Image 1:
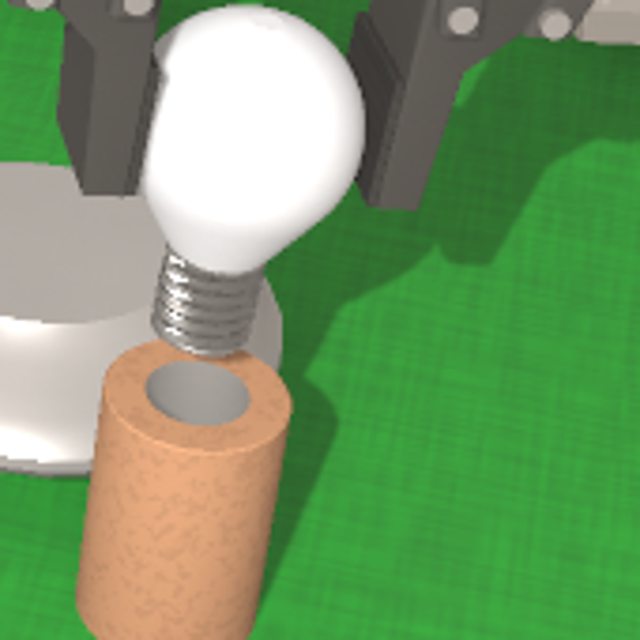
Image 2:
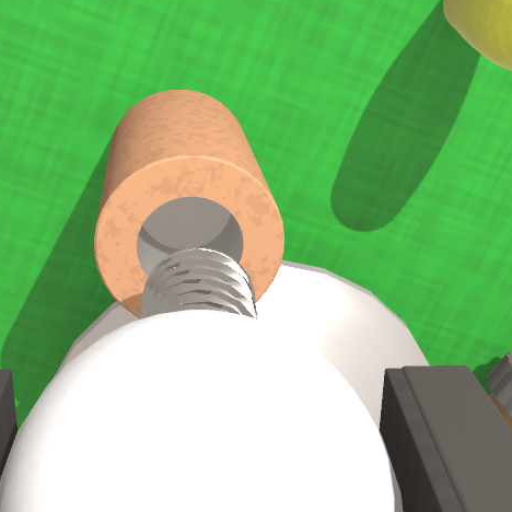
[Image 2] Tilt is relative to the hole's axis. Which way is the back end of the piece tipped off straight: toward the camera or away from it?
The back end is tipped away from the camera.
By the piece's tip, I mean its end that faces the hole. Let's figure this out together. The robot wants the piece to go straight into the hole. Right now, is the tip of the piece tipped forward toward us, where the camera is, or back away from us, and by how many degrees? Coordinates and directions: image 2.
Forward toward us, 2 degrees.
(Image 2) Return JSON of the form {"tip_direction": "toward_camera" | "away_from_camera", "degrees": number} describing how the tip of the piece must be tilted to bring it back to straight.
{"tip_direction": "away_from_camera", "degrees": 2}
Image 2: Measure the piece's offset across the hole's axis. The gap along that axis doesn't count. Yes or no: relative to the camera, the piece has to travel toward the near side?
Yes
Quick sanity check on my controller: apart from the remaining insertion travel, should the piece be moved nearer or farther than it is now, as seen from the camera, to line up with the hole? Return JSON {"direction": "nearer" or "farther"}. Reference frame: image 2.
{"direction": "nearer"}
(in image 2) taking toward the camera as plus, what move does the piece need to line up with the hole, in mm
+2.5 mm
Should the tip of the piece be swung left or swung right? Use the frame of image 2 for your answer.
It should be swung left.
